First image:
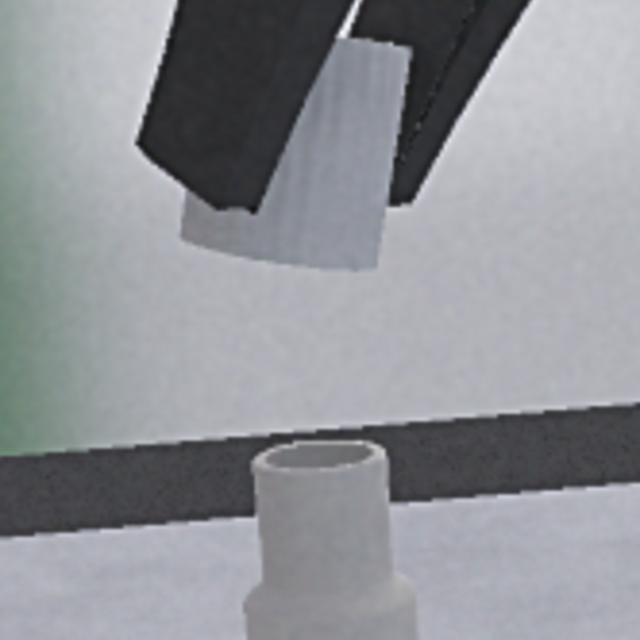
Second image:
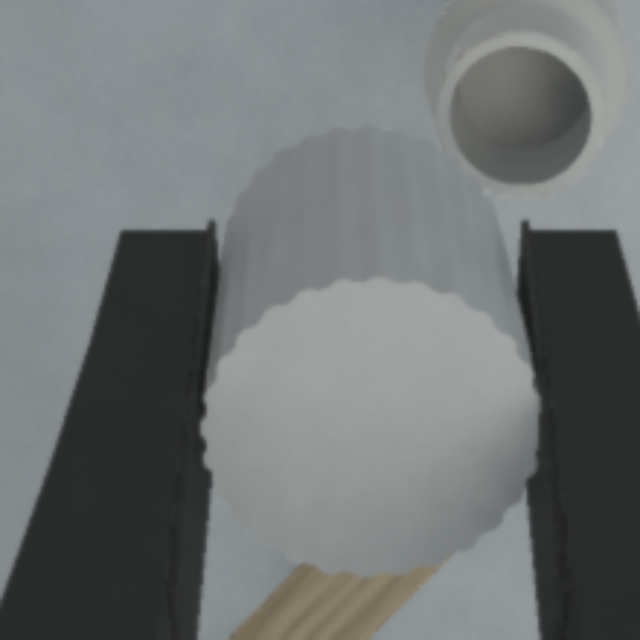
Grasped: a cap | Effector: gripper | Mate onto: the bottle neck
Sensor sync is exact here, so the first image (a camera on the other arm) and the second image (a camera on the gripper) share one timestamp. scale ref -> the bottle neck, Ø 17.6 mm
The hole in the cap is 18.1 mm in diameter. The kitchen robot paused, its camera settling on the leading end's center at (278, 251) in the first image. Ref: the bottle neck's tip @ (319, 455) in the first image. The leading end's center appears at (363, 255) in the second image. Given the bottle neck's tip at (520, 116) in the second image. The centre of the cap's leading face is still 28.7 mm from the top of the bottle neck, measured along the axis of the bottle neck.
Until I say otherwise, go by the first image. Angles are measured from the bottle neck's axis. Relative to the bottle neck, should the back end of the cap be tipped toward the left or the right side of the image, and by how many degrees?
Toward the left side, 13 degrees
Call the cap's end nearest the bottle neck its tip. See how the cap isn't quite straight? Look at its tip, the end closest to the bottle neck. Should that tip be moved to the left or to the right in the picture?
Right
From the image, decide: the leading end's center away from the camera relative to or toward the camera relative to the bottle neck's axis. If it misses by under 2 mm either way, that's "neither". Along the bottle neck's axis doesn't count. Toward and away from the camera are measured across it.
Toward
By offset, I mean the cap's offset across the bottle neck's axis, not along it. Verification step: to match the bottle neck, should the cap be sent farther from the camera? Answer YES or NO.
YES
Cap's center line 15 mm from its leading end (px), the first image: (296, 125)
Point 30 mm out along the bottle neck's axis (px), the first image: (301, 225)
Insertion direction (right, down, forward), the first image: [0.07, 0.94, 0.32]
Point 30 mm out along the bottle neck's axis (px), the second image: (509, 201)
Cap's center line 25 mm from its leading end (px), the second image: (372, 425)
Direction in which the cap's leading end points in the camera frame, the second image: [-0.03, -0.27, 0.96]
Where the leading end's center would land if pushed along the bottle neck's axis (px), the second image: (398, 165)
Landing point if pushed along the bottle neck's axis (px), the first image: (296, 481)
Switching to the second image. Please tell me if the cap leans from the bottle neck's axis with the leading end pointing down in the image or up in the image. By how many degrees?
Up, 9°
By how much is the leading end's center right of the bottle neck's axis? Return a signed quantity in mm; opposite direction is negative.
-12.4
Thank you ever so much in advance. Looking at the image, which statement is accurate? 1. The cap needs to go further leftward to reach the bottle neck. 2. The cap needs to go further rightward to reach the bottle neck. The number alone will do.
2
